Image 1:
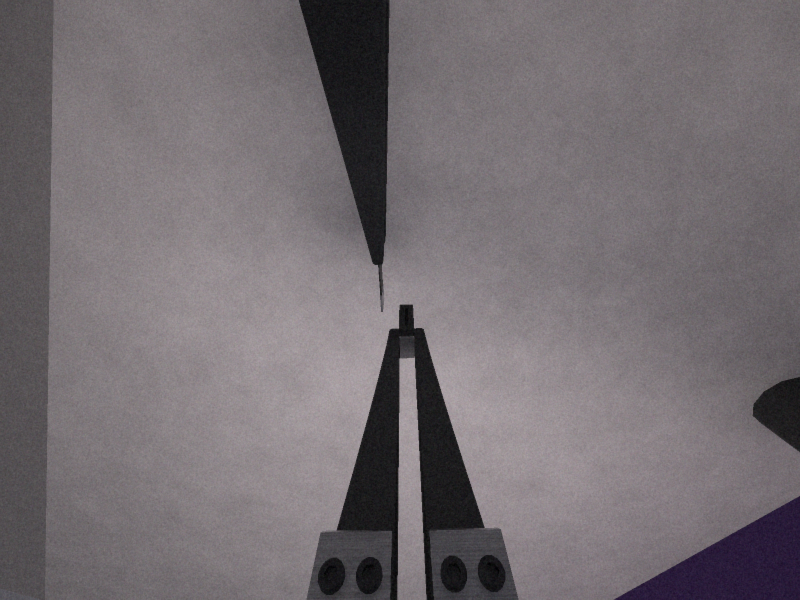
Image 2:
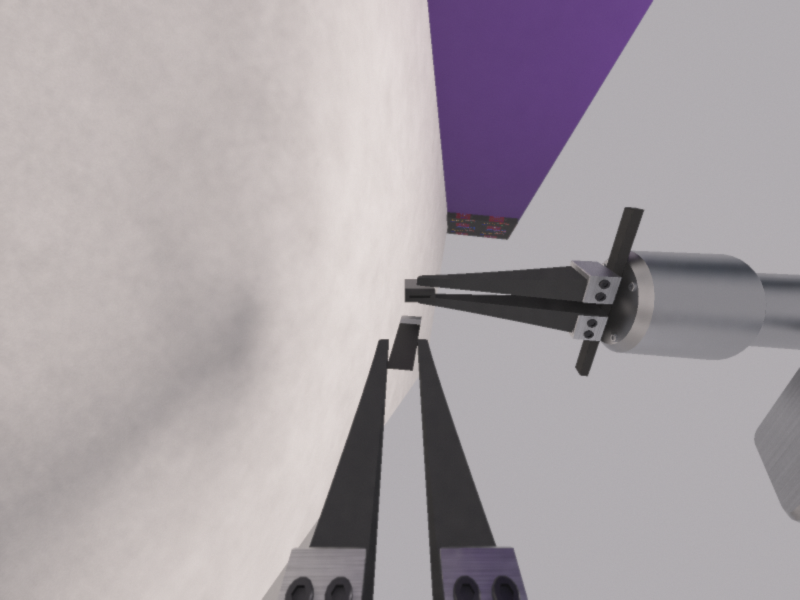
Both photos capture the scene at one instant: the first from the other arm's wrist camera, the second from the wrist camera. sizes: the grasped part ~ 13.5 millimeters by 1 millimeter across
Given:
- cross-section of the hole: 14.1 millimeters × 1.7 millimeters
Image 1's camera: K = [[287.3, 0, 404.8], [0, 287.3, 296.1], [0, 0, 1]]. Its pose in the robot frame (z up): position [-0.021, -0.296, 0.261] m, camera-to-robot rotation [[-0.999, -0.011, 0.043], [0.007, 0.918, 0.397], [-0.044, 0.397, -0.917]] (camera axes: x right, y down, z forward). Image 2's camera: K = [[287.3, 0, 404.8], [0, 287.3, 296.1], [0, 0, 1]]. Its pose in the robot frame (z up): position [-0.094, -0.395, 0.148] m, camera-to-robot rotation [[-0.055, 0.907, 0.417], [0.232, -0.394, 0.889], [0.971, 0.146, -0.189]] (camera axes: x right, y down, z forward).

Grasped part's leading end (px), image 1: [382, 305]
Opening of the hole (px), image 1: [406, 316]
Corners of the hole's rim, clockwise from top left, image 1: [404, 308], [407, 308], [408, 325], [405, 325]
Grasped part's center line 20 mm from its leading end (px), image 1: [380, 272]
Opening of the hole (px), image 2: [420, 296]
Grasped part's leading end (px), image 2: [411, 316]
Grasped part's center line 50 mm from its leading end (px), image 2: [400, 363]
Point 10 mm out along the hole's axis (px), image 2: [420, 303]
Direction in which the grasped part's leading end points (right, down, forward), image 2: [0.13, -0.42, 0.90]
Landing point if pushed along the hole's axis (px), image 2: [411, 314]
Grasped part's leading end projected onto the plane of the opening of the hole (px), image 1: [383, 310]
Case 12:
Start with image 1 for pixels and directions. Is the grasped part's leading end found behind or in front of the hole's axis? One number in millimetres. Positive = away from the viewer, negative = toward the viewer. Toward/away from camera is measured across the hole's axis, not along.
6.1
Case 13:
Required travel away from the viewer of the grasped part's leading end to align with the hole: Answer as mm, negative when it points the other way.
-6.1
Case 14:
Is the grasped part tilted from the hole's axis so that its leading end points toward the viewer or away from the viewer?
Toward
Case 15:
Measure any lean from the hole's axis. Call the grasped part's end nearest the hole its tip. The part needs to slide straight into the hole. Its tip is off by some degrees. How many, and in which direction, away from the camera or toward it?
8 degrees, toward the camera.
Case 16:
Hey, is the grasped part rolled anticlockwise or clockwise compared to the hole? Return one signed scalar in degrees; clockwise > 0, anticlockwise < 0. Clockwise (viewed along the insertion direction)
0
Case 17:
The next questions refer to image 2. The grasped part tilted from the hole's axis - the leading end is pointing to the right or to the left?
Right
